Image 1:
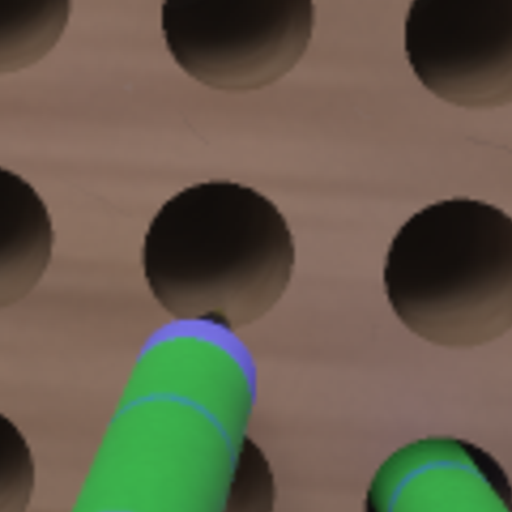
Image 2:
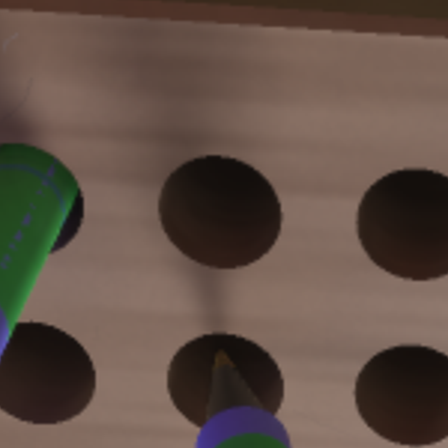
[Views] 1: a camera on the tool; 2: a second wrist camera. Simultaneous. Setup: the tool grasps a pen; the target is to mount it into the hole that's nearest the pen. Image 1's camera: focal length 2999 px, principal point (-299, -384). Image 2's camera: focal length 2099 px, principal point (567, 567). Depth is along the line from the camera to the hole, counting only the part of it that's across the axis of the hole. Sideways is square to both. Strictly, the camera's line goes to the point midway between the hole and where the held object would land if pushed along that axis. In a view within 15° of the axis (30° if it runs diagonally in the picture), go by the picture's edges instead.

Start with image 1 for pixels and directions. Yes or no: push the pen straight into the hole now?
No. Swing the pen's rear end 12 degrees to the right and 8 degrees further from the camera, pivoting on its leading end. Move the pen 2 mm to the right and 3 mm nearer to the camera. Then push it straight in.
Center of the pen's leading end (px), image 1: (219, 313)
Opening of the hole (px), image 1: (218, 256)
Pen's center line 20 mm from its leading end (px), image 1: (189, 396)
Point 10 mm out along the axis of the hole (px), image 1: (242, 295)
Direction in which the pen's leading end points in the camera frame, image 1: [0.26, -0.04, 0.97]
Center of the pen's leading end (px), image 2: (220, 354)
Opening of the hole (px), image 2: (225, 385)
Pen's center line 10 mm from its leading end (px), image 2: (234, 410)
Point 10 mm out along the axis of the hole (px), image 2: (209, 442)
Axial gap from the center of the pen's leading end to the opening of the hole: 1 mm
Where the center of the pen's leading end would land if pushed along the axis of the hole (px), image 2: (222, 348)
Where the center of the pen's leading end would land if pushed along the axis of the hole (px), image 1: (216, 309)
